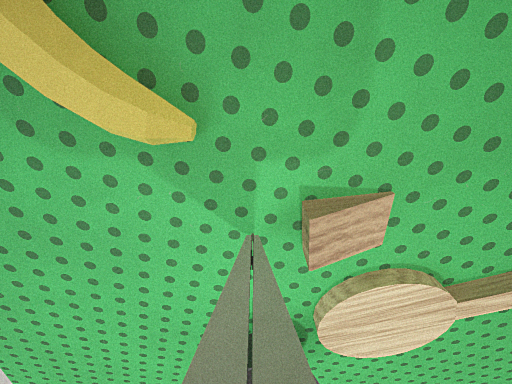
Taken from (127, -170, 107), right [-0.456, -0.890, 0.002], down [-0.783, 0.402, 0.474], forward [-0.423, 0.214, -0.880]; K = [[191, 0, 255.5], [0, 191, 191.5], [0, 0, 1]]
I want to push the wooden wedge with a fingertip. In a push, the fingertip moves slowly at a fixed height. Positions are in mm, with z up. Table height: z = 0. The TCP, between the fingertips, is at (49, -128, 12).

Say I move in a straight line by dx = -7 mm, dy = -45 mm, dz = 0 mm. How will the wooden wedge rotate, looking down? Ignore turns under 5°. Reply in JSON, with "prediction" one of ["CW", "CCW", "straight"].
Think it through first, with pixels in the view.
The push goes from (252, 243) to (320, 225).
In the view, it goes mostly right.
The center of mass is at (336, 230). Projected to the push's height, it's at (339, 234).
The push's line passes above the center of mass.
Pushing right, above the center of mass, turns it clockwise.
Answer: {"prediction": "CW"}

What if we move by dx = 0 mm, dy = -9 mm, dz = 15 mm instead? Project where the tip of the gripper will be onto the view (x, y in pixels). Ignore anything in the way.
(265, 256)

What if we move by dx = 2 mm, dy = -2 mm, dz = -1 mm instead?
(253, 238)

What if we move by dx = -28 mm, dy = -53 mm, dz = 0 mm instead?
(343, 244)

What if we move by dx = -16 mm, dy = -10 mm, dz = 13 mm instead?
(277, 269)

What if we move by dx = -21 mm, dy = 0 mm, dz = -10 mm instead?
(265, 252)

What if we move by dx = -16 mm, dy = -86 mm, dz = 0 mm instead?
(392, 210)

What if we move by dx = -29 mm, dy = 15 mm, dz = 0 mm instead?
(252, 276)
